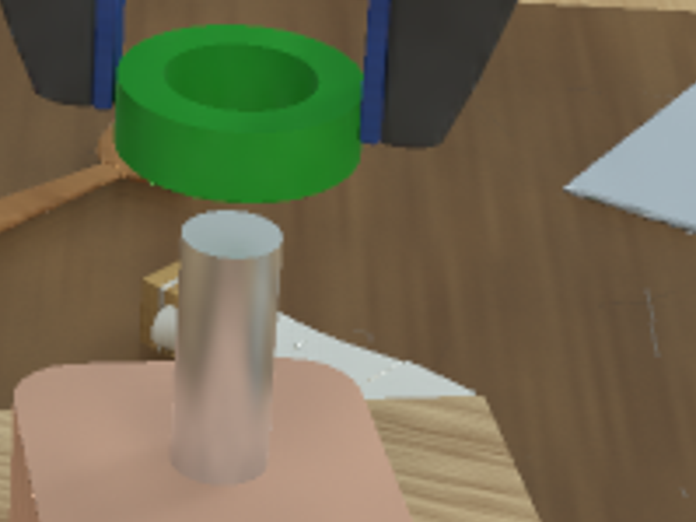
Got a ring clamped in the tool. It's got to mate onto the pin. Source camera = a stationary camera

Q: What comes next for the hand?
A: It's lined up and straight, so slide it straight on.
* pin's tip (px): (231, 234)
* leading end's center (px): (237, 147)
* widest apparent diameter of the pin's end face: 101 px
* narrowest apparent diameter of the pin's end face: 48 px
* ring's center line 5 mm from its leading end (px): (239, 109)
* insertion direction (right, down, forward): [-0.02, 0.92, 0.38]
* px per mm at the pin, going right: 8.3
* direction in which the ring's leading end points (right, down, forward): [-0.02, 0.92, 0.38]
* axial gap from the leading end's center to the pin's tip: 12 mm
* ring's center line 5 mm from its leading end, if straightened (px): (239, 109)
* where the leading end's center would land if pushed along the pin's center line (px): (231, 234)
